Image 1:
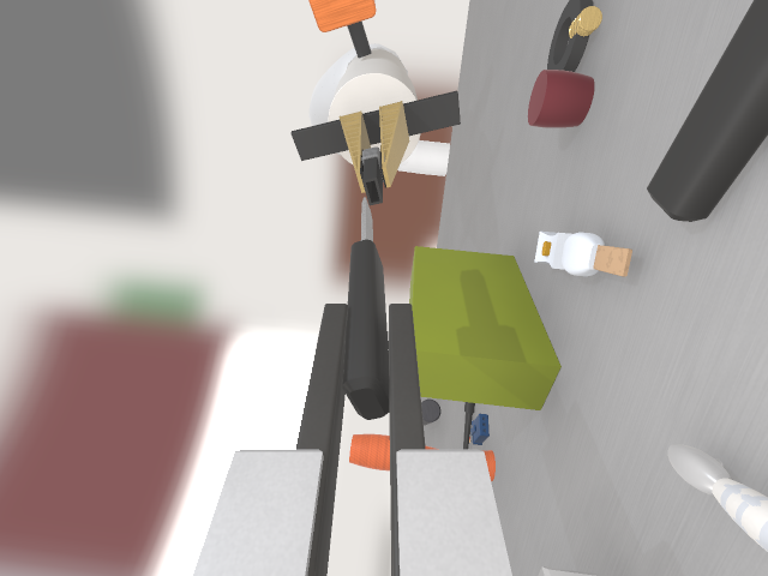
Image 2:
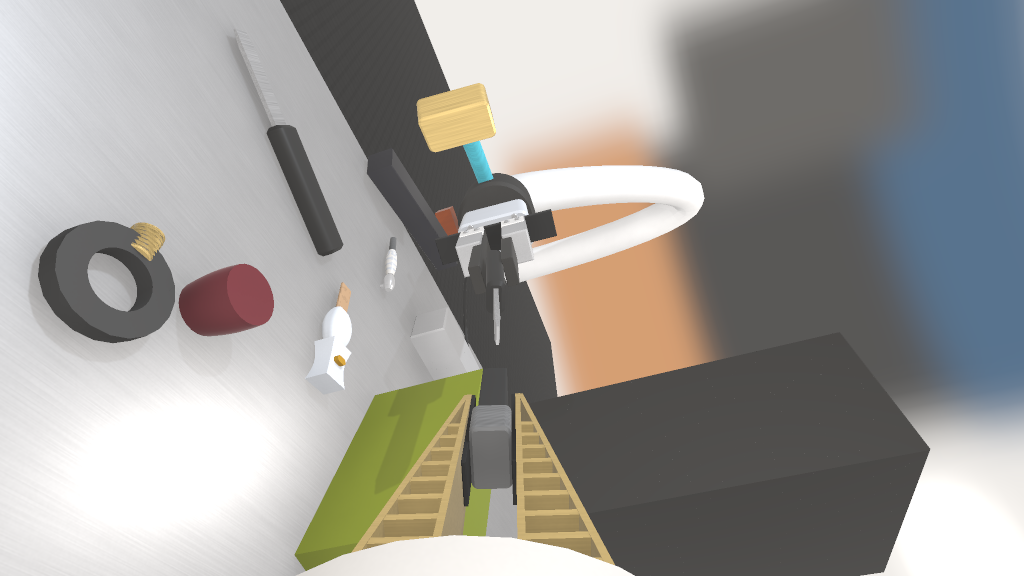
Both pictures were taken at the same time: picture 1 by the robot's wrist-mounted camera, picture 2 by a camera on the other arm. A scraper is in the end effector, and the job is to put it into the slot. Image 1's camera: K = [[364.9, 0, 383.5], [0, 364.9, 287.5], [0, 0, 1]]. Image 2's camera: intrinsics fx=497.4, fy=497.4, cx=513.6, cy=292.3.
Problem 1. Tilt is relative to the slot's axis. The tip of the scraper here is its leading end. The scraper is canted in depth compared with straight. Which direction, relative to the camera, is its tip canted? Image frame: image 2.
Away from the camera
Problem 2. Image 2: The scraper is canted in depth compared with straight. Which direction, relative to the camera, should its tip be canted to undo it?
Toward the camera
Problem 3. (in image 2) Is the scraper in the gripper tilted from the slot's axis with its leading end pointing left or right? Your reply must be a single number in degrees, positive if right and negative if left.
2.8
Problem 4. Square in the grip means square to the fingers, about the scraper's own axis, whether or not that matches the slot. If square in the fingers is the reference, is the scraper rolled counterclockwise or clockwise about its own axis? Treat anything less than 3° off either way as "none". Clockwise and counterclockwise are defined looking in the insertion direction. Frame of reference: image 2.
Counterclockwise
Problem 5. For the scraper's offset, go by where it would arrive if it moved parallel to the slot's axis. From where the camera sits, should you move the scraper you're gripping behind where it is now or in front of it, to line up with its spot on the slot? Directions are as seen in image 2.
Behind
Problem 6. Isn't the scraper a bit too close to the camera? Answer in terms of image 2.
Yes
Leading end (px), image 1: (367, 204)
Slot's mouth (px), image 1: (372, 192)
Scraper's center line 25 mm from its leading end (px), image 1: (367, 229)
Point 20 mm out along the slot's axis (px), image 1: (372, 209)
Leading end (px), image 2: (497, 335)
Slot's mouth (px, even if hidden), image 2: (495, 389)
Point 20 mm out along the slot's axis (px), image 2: (497, 366)
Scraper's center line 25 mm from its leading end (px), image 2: (496, 314)
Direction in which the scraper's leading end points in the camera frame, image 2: [0.05, 0.31, -0.95]
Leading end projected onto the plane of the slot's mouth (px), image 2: (495, 365)
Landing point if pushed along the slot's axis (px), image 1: (368, 177)
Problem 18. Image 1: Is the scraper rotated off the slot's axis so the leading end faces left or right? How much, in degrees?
Left, 1.5°
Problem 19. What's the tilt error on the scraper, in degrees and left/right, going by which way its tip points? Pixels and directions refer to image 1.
1.5° left
